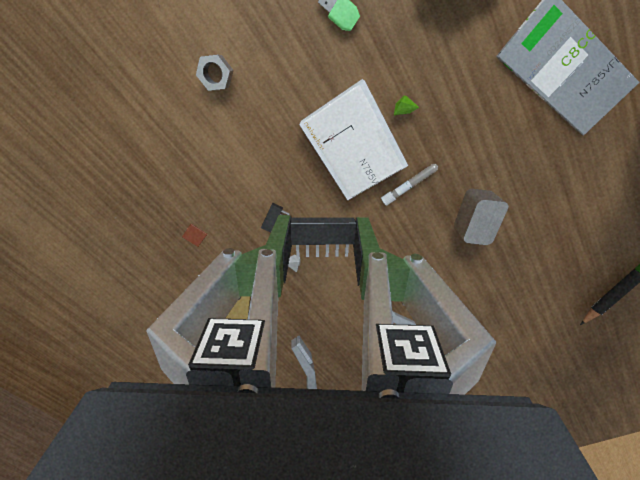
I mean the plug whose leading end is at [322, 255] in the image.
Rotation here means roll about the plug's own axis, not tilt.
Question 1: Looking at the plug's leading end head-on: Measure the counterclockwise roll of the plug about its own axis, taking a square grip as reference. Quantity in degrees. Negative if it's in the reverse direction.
-4.0

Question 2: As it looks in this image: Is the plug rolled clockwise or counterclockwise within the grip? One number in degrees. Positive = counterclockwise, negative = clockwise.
4.0

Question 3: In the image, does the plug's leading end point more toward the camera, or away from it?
away
